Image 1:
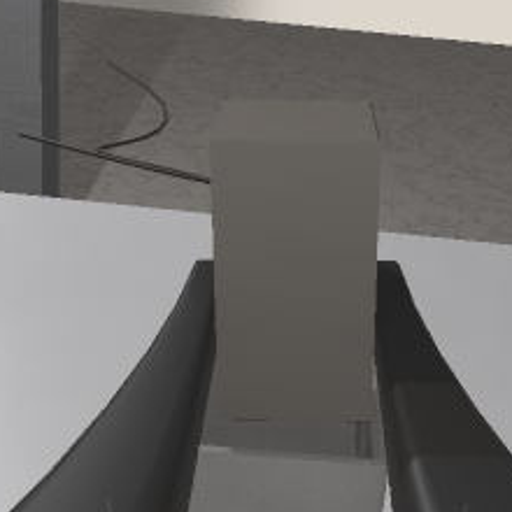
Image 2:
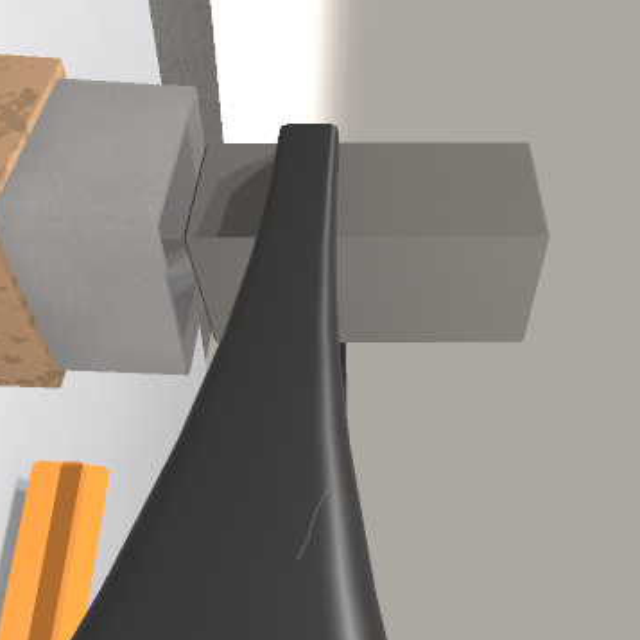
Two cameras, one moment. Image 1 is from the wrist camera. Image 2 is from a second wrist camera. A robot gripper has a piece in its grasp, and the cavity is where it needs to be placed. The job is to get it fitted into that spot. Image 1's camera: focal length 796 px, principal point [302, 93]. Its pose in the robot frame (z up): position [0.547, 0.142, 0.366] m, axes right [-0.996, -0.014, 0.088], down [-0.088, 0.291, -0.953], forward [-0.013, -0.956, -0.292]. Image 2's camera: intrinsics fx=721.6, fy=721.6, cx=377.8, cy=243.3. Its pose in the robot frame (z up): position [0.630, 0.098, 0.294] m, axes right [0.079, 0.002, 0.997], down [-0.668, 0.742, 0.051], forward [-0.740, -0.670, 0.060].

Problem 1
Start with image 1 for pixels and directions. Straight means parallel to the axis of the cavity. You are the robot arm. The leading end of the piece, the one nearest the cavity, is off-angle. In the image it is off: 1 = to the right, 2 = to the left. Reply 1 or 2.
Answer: 1
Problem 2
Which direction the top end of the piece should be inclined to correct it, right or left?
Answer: It should be inclined to the right.
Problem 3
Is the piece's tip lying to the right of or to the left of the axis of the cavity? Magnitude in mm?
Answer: 2.1 mm right
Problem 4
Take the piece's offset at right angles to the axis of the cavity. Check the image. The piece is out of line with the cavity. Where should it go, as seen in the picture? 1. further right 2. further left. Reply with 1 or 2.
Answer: 2
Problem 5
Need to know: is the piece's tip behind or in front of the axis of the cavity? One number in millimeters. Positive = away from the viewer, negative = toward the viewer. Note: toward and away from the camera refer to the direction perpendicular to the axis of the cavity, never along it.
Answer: -0.2
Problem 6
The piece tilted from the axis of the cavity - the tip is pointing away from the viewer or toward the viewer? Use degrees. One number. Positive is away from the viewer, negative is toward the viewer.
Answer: 0
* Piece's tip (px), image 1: [296, 384]
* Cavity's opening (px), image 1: [283, 395]
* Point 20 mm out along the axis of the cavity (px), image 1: [293, 298]
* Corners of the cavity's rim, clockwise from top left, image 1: [207, 346], [364, 359], [374, 453], [187, 437]
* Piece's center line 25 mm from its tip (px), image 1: [296, 260]
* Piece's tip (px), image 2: [210, 245]
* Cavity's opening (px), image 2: [191, 234]
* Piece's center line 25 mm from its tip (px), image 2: [366, 245]
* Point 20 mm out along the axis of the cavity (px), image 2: [318, 241]
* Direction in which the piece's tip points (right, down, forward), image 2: [-1.00, 0.00, 0.00]
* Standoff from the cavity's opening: 2.7 mm
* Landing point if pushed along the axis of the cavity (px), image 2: [193, 244]
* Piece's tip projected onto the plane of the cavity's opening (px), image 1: [294, 397]
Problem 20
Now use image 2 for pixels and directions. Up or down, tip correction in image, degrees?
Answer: Up 3°
